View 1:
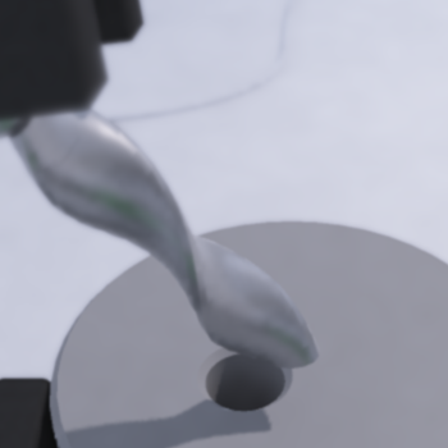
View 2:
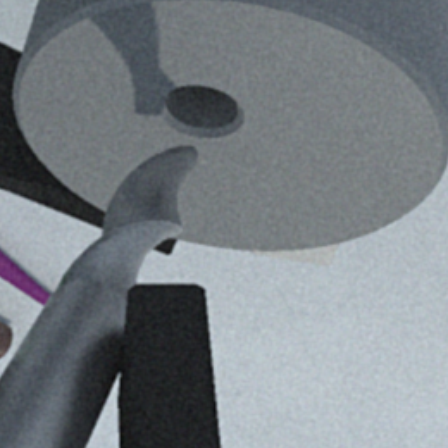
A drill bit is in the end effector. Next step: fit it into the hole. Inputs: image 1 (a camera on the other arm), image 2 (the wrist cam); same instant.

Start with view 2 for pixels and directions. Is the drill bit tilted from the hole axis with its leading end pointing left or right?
Right
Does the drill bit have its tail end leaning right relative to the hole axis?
No
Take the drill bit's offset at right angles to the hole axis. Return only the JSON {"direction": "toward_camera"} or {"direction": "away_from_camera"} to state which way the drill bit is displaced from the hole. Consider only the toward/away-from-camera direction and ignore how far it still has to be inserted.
{"direction": "away_from_camera"}
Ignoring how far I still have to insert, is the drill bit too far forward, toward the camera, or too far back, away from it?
It's too far back.
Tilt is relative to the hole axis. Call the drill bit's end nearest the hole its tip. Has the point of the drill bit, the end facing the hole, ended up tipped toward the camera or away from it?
Away from it
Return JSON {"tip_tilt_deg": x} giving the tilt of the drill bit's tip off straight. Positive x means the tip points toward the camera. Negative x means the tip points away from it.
{"tip_tilt_deg": -34}
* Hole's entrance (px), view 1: [245, 375]
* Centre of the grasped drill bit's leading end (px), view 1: [288, 351]
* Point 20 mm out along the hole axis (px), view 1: [238, 243]
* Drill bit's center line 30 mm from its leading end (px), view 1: [110, 188]
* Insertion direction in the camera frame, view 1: [0.00, 0.79, 0.61]
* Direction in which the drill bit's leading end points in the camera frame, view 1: [0.55, 0.57, 0.61]
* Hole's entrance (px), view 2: [200, 112]
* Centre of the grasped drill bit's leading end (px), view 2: [170, 169]
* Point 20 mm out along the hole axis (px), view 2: [177, 242]
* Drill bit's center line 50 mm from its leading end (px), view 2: [68, 362]
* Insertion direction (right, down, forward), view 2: [0.21, -0.78, 0.59]
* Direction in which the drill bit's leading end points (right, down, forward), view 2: [0.28, -0.30, 0.91]
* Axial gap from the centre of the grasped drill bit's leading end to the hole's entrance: 6.4 mm
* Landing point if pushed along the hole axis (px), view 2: [178, 131]
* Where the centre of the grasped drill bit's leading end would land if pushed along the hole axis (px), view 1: [288, 390]
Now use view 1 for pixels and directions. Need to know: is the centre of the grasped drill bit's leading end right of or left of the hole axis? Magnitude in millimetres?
Right, 5.1 mm
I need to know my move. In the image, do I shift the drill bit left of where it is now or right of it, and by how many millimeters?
Left of it, 5.1 mm
